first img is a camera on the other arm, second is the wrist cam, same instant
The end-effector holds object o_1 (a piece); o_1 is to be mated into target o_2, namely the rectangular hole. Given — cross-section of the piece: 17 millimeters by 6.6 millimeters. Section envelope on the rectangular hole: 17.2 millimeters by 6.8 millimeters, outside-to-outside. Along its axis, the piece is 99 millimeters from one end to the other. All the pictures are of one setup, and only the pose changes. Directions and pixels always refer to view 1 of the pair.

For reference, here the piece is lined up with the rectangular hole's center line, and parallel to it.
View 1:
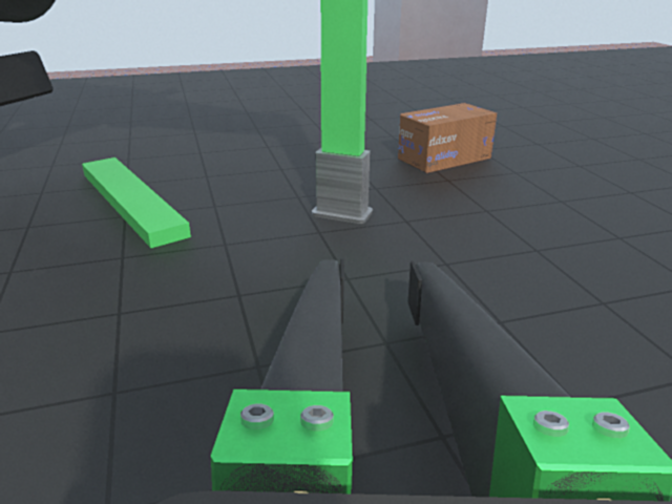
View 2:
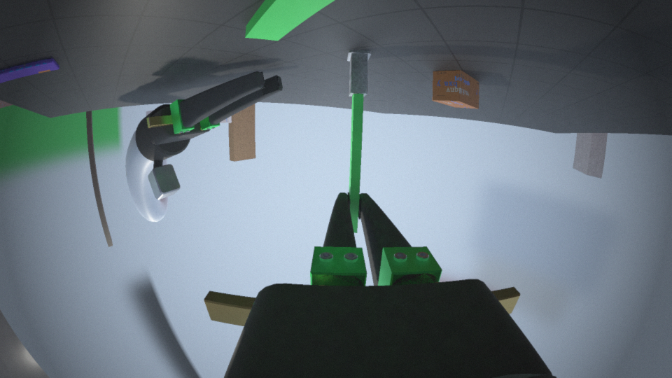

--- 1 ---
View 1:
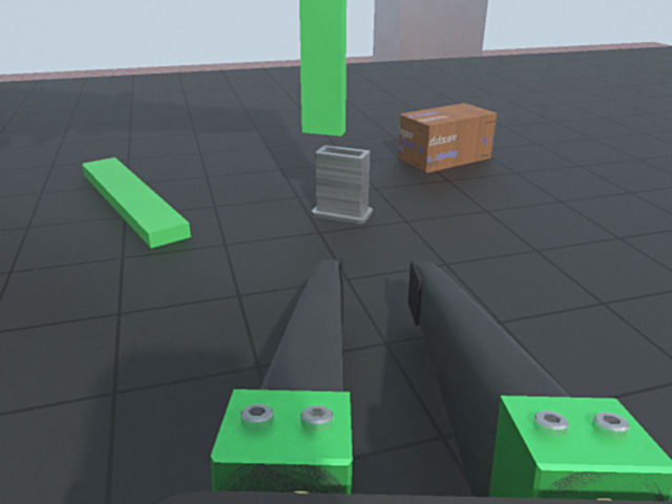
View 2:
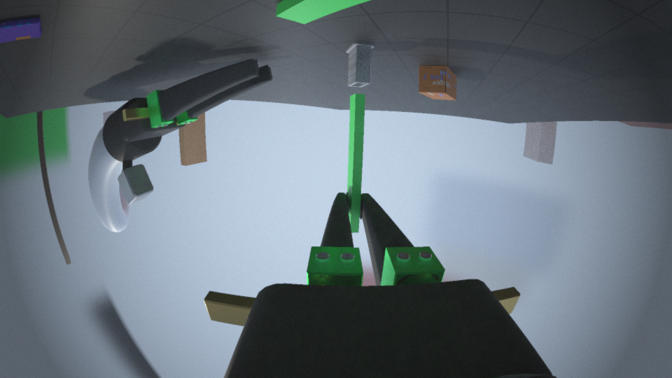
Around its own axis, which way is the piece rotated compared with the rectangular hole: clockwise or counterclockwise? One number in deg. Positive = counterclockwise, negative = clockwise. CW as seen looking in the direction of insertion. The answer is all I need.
3
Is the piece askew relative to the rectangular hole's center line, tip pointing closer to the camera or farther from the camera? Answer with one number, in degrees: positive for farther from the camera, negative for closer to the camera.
0
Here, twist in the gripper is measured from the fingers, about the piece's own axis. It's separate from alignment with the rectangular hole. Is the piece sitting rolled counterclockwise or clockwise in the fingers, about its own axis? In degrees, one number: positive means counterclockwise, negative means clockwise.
-9
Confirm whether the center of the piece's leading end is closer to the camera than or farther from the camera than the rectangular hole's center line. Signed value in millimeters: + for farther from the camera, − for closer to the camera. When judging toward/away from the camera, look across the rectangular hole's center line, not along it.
-0.3
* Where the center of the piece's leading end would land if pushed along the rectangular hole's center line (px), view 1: (324, 151)
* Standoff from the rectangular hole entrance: 8.8 mm

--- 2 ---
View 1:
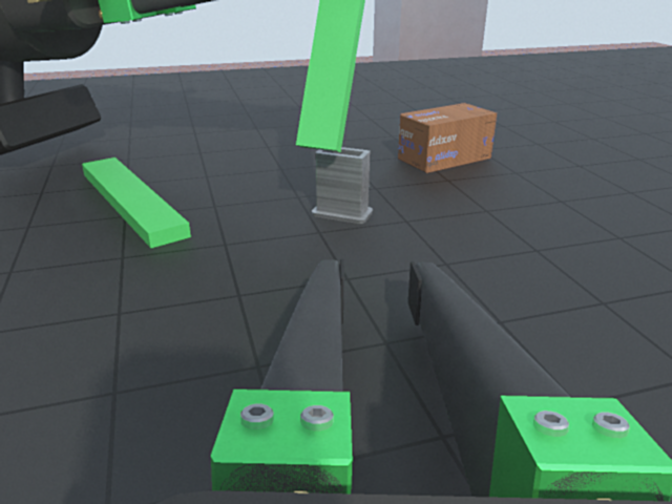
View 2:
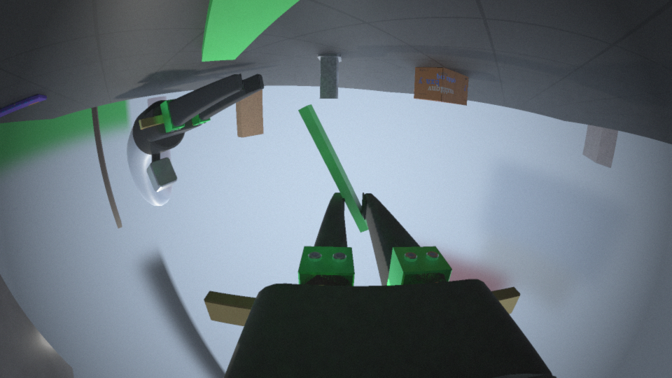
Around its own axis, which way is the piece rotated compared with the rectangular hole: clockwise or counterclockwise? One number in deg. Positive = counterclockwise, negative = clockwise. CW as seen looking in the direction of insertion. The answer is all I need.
2
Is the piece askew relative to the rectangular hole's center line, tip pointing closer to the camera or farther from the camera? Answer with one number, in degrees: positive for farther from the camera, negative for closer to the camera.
-25
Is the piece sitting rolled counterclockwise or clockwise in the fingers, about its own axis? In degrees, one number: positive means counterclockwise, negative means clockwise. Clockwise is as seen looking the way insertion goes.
4
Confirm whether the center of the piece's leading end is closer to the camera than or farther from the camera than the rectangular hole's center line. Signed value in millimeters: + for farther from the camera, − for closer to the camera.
-13.1
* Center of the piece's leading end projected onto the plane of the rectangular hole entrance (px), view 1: (318, 162)
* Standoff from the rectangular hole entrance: 5.7 mm

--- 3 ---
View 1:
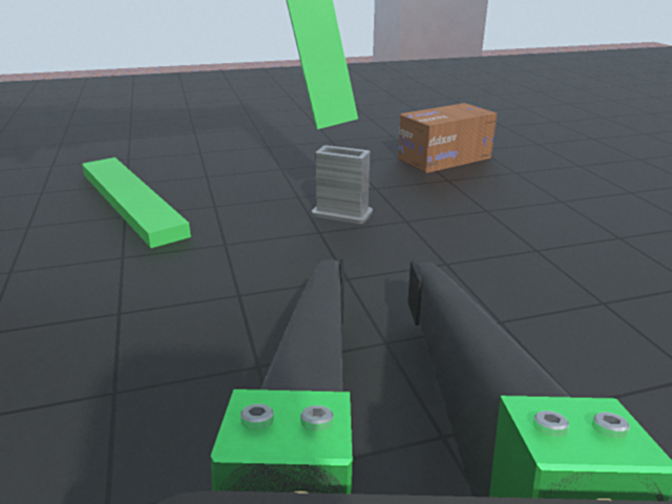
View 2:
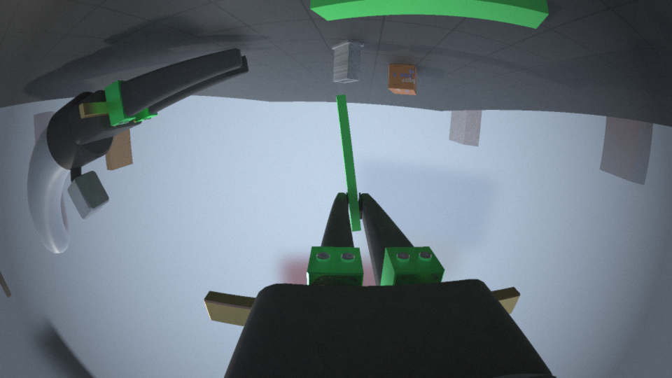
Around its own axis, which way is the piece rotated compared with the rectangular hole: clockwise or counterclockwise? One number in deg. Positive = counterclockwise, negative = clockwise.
30
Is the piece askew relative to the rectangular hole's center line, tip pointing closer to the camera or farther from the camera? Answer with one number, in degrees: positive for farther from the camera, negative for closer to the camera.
-7
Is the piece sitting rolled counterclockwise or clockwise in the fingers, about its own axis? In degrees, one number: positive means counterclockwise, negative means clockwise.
1
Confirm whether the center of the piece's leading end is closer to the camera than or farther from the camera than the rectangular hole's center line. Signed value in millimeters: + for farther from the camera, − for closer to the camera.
-4.0
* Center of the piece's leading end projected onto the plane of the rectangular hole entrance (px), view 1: (336, 154)
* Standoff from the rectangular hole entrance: 13.7 mm
